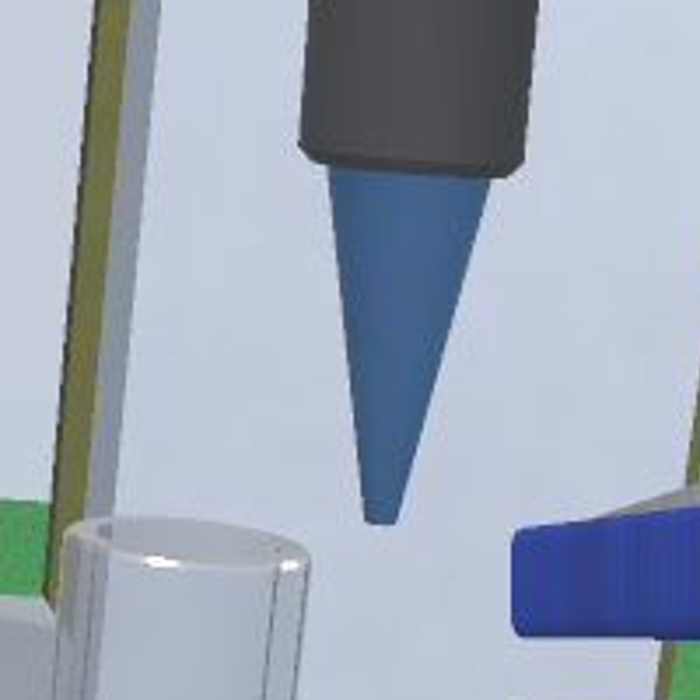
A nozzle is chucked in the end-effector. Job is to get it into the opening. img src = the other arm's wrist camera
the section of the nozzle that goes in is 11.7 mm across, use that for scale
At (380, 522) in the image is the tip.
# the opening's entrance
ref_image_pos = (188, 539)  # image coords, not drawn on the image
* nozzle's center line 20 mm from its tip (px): (403, 244)
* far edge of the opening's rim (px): (193, 523)
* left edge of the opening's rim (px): (96, 529)
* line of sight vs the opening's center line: 80°
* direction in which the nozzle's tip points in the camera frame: [-0.08, 0.97, 0.24]
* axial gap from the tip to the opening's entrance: 1 mm
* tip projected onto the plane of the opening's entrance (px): (378, 536)
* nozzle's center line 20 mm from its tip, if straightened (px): (412, 244)
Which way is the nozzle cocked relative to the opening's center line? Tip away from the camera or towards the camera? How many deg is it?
1° away
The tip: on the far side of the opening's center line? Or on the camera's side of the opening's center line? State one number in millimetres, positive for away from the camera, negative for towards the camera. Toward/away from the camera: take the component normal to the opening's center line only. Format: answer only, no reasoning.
+9
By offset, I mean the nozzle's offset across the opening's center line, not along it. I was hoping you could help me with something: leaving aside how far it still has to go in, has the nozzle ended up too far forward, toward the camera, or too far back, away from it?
back
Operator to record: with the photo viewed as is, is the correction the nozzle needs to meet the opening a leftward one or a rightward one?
Leftward
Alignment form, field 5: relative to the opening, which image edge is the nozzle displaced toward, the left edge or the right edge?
Right edge
